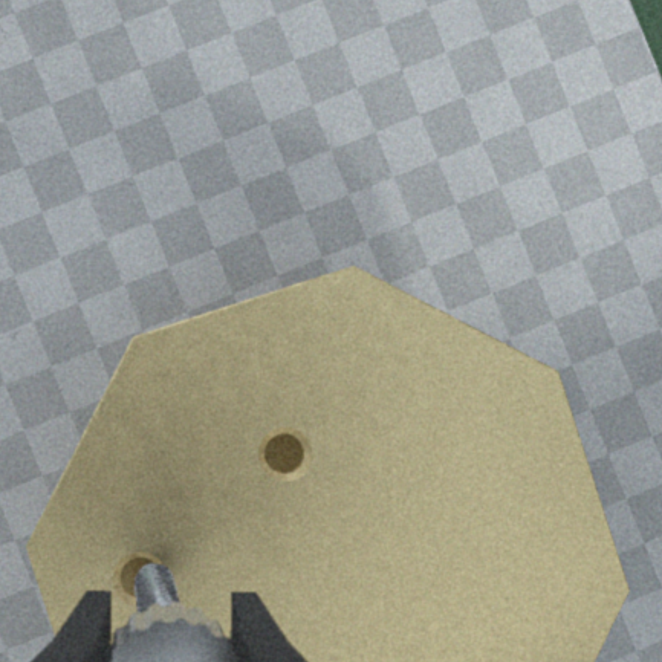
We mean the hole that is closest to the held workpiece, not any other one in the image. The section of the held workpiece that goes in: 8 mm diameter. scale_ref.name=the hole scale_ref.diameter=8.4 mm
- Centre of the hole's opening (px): [140, 579]
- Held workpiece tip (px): [154, 582]
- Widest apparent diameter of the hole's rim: 41 px
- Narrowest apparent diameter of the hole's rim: 41 px
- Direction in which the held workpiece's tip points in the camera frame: [-0.10, 0.00, 0.99]
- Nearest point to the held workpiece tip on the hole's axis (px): [138, 588]
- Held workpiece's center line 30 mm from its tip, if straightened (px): [149, 635]
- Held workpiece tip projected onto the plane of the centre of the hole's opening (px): [155, 574]

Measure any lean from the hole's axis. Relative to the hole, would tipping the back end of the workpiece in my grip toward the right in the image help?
No

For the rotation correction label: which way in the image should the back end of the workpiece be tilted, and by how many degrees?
Left, 4°

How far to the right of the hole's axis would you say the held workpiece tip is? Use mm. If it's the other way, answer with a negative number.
2.9

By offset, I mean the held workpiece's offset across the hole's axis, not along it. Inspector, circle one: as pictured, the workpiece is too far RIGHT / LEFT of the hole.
Right

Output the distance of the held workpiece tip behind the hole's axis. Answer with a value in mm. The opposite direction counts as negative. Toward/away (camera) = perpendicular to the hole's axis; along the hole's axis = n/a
-1.5

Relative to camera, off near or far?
Near
